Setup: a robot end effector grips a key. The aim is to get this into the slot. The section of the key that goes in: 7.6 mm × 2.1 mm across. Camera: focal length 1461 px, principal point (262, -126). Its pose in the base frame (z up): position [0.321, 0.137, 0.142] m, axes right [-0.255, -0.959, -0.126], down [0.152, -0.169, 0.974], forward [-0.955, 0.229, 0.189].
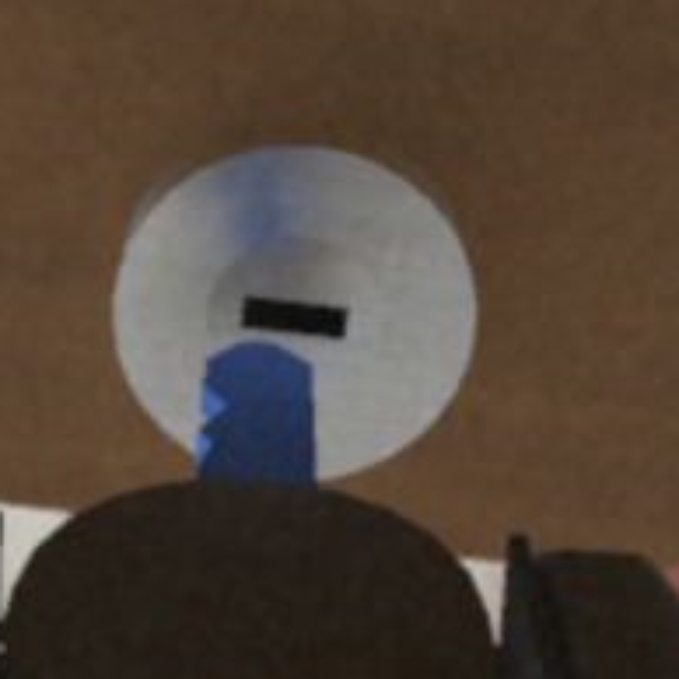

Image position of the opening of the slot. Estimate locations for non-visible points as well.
(294, 317)
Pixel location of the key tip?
(257, 355)
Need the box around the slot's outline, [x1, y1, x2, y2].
[239, 295, 349, 340]
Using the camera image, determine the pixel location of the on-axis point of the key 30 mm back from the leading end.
(248, 638)
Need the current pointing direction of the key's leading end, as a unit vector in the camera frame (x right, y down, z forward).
[0.01, -0.15, 0.99]
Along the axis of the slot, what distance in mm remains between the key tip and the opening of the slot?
8.2 mm
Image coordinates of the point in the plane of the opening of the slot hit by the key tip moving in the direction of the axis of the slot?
(258, 300)
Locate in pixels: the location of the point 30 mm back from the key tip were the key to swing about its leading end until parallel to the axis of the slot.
(253, 658)
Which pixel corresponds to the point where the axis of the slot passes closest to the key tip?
(296, 374)
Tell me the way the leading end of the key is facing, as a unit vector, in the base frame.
[-0.97, 0.24, 0.04]
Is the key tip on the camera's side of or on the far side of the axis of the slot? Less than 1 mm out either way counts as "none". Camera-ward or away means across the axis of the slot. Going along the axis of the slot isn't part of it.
camera's side
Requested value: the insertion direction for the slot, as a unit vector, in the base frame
[-0.97, 0.25, 0.00]
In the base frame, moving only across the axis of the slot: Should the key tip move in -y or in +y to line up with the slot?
-y
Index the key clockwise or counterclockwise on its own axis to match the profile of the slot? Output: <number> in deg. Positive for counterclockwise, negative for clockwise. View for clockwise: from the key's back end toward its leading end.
-4
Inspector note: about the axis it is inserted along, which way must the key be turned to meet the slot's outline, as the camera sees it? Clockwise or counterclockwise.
clockwise
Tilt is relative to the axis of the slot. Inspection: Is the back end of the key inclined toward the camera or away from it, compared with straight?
The back end is inclined 2° toward the camera.
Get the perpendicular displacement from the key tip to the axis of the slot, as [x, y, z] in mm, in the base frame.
[-0.7, -2.8, 1.1]
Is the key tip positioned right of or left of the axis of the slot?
left
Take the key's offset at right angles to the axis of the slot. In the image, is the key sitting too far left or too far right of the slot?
Left
